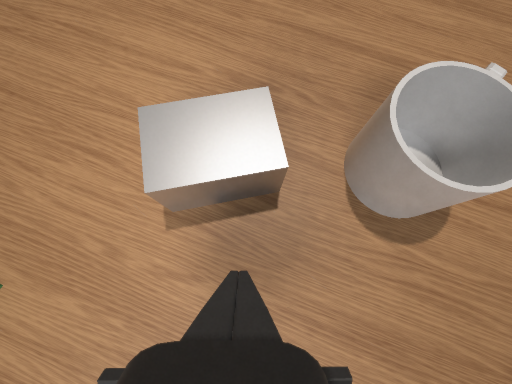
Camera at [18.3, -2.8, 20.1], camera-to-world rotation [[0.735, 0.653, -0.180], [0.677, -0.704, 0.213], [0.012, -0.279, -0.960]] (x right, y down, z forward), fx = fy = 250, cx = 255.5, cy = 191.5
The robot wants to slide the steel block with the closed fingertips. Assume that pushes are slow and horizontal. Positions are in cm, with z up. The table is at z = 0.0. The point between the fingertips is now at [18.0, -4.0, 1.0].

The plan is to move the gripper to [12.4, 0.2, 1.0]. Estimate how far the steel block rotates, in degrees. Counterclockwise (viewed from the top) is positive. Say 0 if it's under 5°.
0
